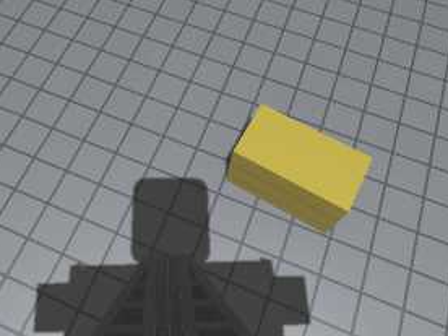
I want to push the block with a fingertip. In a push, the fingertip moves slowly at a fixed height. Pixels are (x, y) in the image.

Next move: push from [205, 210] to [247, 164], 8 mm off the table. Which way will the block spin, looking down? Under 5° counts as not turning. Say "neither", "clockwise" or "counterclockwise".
clockwise
